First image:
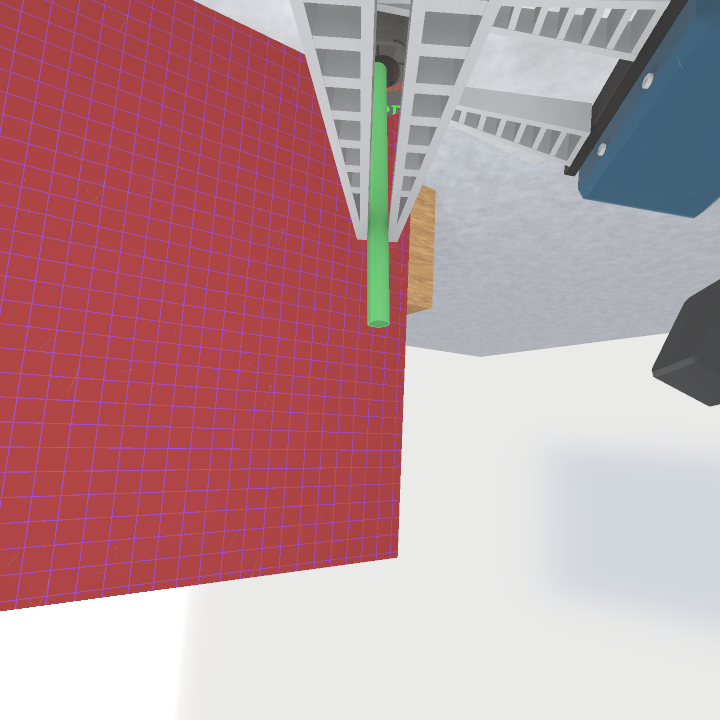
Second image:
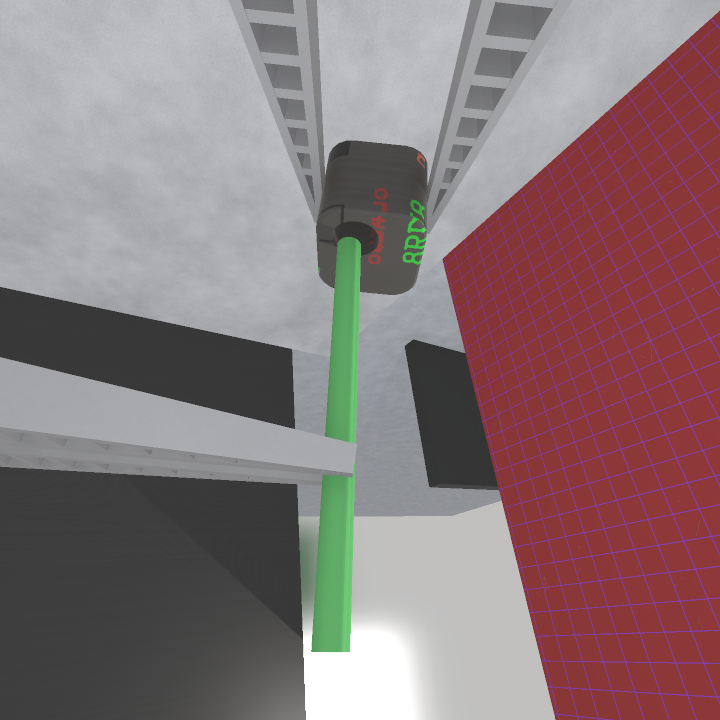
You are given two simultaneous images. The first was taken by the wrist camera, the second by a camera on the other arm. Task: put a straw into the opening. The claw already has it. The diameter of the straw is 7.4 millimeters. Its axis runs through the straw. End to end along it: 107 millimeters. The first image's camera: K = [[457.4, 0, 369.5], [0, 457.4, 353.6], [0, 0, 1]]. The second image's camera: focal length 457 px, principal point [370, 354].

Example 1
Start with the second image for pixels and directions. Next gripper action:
Tilt the straw's tail end 3° left and 2° away from the camera, pivoting on its tip. Then guide it straight in.
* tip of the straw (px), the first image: [377, 70]
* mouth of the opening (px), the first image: [382, 72]
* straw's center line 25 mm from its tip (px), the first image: [377, 122]
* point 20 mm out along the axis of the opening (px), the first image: [380, 110]
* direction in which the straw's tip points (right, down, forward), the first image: [0.00, -0.96, 0.27]
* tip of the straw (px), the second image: [349, 245]
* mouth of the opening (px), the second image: [355, 239]
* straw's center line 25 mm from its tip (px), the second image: [346, 309]
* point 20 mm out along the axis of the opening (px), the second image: [349, 290]
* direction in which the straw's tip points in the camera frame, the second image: [0.01, -0.85, 0.53]
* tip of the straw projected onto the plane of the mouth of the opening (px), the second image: [349, 243]
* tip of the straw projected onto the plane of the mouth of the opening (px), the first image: [377, 68]
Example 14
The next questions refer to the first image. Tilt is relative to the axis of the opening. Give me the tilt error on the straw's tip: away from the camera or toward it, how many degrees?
Toward the camera, 4°
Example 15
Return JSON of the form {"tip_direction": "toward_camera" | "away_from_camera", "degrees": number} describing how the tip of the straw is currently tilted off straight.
{"tip_direction": "toward_camera", "degrees": 4}
